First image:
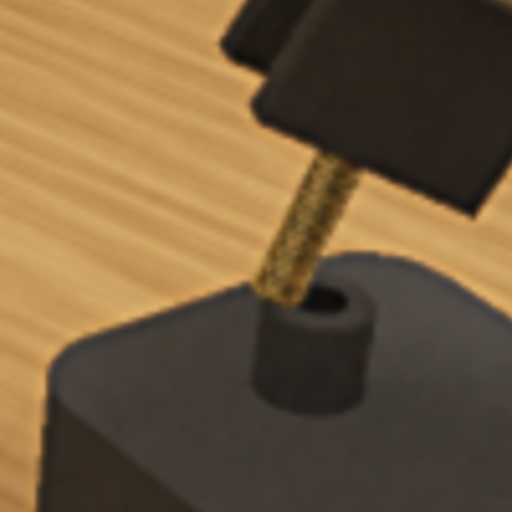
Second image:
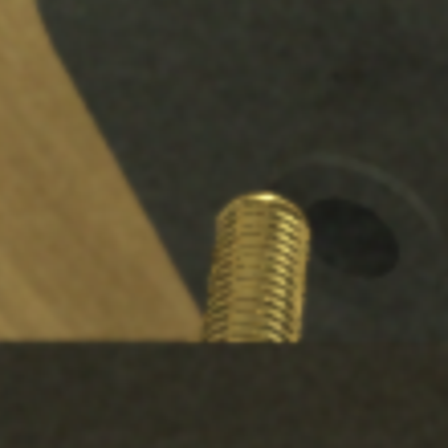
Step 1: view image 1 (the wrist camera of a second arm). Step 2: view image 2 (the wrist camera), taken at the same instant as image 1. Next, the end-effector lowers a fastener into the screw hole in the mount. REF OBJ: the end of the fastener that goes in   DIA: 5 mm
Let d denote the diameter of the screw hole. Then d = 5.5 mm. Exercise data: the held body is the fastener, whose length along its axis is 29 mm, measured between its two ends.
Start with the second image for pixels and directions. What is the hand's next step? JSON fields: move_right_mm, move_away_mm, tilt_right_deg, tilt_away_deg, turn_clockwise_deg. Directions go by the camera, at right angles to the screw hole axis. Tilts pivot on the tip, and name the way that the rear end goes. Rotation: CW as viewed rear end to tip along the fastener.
{"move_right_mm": 4.2, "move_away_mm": -1.8, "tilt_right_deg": -17, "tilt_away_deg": 10, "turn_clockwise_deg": 0}

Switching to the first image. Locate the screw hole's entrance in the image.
(319, 299)

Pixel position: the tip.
(273, 293)

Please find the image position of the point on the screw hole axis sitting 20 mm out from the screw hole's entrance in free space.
(347, 107)

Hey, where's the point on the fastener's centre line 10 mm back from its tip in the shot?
(320, 200)

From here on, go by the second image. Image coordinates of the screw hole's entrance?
(350, 238)

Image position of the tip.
(264, 225)

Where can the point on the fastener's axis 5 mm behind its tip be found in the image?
(255, 290)

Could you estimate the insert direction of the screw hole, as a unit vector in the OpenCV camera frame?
[0.45, -0.59, 0.66]

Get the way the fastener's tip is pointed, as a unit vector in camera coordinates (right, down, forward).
[0.12, -0.61, 0.78]

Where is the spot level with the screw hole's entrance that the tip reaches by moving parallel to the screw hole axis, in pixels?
(271, 214)

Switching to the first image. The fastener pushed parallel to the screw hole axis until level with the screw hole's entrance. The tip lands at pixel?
(272, 302)

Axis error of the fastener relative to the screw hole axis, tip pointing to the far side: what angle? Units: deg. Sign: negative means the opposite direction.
-9

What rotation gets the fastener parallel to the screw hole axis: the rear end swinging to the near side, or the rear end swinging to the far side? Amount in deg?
9° to the near side
